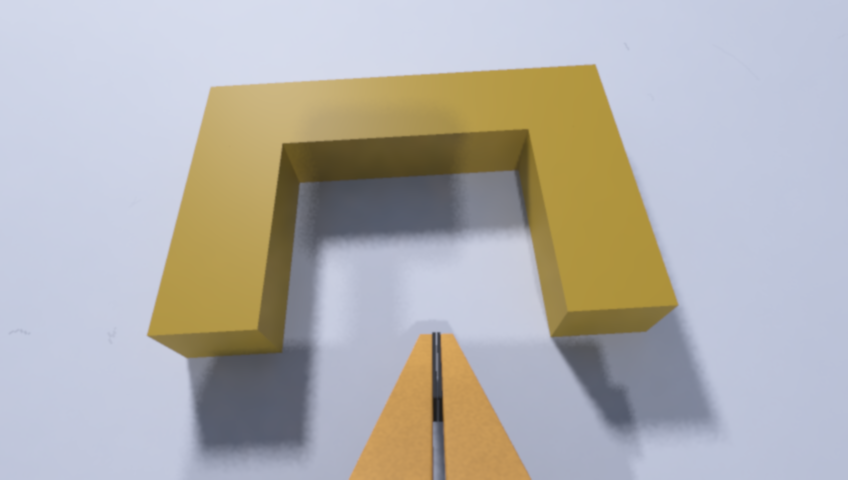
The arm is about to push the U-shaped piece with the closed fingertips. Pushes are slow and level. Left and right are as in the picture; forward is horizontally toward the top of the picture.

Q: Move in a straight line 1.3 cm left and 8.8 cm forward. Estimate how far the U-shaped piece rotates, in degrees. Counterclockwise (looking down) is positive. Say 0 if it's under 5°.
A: 0
